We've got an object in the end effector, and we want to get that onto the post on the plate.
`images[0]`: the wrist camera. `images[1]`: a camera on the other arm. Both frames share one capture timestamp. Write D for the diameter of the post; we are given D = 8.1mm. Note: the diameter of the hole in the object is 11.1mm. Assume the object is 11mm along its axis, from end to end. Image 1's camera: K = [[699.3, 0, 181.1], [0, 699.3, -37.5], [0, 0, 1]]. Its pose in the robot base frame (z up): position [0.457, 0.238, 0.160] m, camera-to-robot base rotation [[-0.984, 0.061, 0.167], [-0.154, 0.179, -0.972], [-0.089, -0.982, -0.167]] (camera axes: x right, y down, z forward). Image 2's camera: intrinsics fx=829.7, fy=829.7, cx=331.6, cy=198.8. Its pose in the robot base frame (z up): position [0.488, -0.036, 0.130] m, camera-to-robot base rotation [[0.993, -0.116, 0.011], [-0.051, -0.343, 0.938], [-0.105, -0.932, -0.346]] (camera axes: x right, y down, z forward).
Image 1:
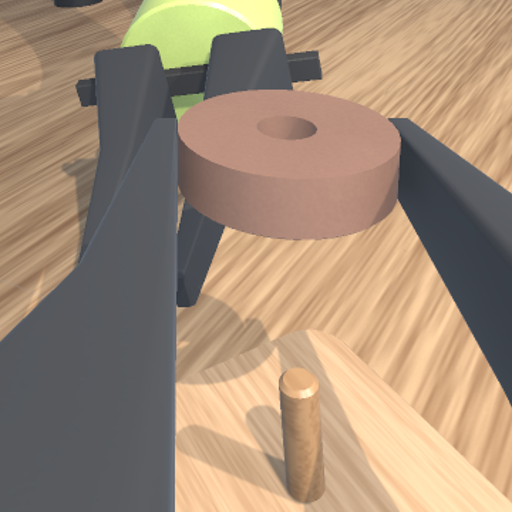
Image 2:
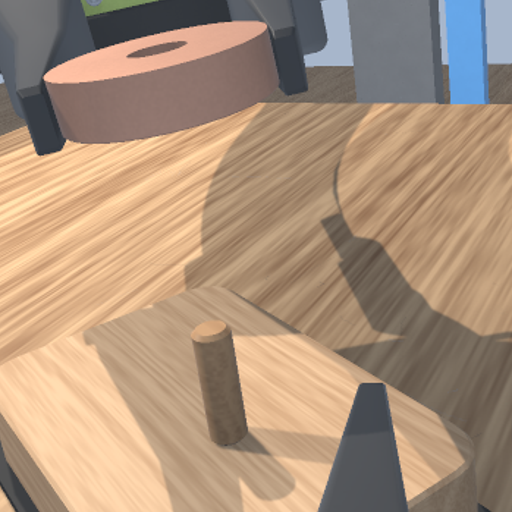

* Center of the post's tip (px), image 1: [298, 378]
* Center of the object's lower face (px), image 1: [285, 180]
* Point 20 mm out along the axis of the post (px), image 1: [292, 290]
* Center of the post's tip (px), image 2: [210, 327]
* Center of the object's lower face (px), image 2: [172, 105]
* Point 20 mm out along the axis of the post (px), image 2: [194, 236]
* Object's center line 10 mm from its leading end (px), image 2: [158, 52]
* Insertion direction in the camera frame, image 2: [0.10, 0.93, 0.35]
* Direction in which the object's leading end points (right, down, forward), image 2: [0.19, 0.91, 0.36]
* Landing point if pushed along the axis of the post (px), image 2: [210, 320]
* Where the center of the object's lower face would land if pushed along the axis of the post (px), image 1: [299, 390]
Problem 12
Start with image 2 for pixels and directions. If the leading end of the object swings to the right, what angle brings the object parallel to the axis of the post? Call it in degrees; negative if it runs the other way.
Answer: -5
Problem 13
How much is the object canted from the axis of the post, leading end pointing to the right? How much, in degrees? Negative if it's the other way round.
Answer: 5
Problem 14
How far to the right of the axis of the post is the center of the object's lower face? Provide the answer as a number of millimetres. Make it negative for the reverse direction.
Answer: 0.3
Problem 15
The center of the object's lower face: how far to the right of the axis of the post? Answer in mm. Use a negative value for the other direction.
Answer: 0.3
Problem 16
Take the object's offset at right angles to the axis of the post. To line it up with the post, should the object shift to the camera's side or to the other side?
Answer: the camera's side
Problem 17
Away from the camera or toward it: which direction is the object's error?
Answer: Away from the camera.
